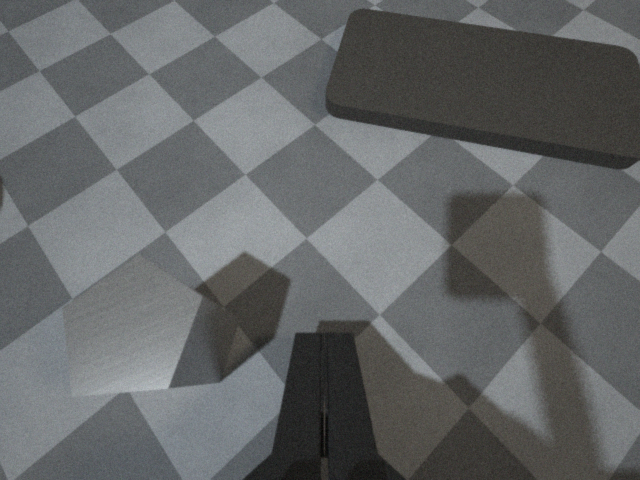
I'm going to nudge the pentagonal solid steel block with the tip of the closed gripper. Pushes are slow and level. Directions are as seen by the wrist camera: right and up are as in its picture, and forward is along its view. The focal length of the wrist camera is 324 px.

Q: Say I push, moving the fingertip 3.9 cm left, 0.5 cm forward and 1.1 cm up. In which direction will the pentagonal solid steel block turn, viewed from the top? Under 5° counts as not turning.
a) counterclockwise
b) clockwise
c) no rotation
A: a

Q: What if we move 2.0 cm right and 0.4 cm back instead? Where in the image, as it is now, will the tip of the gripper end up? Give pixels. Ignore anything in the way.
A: (388, 358)

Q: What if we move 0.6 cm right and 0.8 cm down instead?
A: (342, 378)

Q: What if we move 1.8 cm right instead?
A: (379, 354)

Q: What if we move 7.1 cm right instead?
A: (541, 354)
